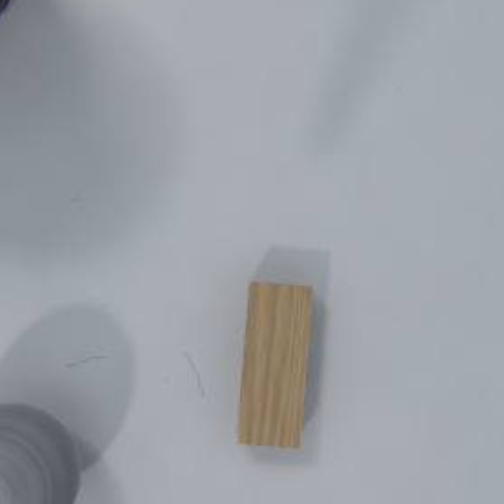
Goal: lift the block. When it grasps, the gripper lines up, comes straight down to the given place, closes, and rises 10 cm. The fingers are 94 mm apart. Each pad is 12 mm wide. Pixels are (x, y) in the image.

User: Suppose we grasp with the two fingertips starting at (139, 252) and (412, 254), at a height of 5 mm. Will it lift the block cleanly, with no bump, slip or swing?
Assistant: No
